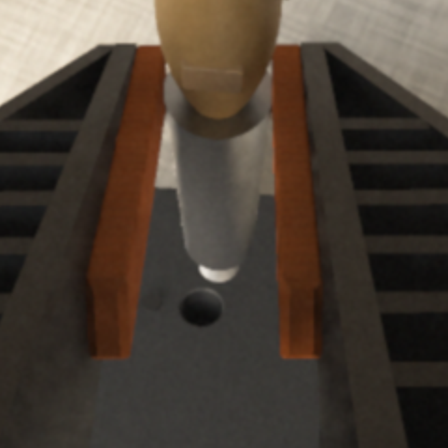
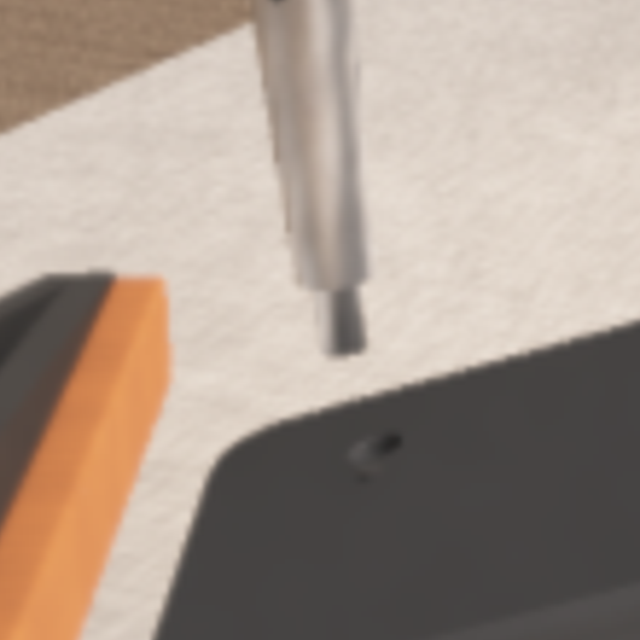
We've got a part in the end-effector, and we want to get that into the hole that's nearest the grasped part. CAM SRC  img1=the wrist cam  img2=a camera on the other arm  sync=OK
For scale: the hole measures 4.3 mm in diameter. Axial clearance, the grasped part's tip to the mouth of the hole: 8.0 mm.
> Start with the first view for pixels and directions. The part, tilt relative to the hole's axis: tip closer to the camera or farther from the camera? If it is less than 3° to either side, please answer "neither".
Farther

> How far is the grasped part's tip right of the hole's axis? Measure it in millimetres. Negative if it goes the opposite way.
1.9

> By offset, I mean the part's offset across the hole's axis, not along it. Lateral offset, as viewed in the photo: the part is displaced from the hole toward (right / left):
Right

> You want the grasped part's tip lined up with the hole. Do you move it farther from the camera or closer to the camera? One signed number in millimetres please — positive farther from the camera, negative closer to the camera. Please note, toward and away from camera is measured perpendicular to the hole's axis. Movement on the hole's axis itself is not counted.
0.1
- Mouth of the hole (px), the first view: (201, 307)
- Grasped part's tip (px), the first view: (219, 263)
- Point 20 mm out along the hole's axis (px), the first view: (196, 188)
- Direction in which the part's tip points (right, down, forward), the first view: [0.00, 0.50, 0.86]
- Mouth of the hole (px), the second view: (375, 447)
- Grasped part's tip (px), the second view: (344, 349)
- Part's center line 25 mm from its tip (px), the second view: (306, 39)
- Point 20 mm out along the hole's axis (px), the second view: (294, 217)
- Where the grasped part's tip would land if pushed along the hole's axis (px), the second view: (375, 439)
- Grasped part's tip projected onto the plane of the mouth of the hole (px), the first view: (219, 307)

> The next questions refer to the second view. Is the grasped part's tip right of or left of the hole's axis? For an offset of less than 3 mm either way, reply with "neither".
neither

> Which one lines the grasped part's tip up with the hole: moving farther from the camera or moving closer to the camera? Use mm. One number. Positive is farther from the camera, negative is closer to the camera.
-1.9

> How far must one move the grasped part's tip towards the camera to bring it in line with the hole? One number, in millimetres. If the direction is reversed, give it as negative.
1.9
